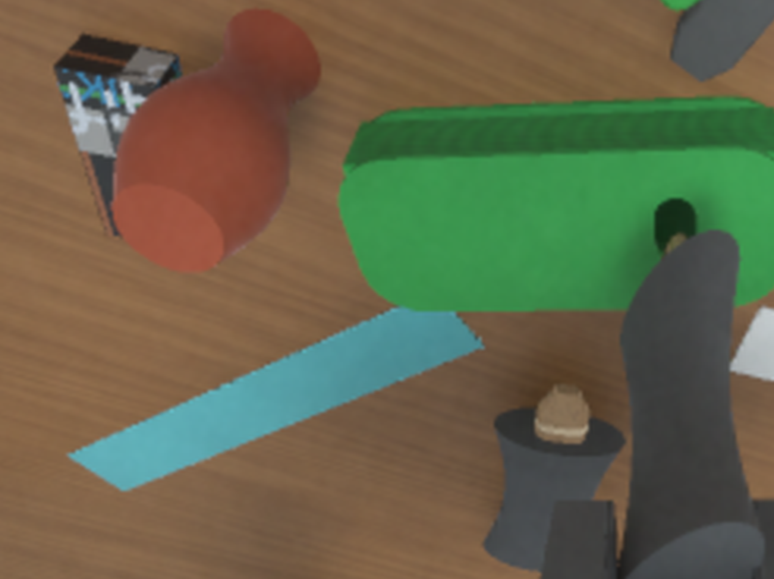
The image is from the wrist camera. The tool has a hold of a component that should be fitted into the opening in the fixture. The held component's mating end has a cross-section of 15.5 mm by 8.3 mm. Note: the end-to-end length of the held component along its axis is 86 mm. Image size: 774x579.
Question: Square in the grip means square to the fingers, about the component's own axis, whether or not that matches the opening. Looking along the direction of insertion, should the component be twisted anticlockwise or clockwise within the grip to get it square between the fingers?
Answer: anticlockwise

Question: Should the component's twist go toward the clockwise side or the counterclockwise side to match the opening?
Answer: counterclockwise

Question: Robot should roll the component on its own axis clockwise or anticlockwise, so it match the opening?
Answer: anticlockwise

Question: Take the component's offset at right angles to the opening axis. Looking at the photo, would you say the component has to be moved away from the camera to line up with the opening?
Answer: No
